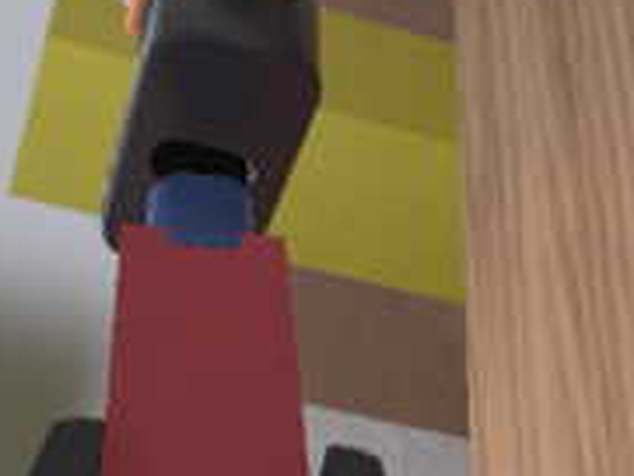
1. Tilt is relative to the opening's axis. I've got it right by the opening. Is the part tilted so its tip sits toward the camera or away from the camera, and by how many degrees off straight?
Tip away from the camera, 3°
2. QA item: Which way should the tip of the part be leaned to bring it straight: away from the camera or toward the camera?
The tip should be leaned 3° toward the camera.
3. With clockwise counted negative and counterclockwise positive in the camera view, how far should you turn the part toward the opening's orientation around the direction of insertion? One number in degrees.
-9°
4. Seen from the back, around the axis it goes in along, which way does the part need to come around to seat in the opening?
Clockwise
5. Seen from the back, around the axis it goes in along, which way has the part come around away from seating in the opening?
Counterclockwise
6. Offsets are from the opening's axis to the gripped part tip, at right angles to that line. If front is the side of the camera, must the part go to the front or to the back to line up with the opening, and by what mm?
To the back, 2 mm.
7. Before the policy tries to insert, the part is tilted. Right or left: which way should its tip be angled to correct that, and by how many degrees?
Right, 4 degrees
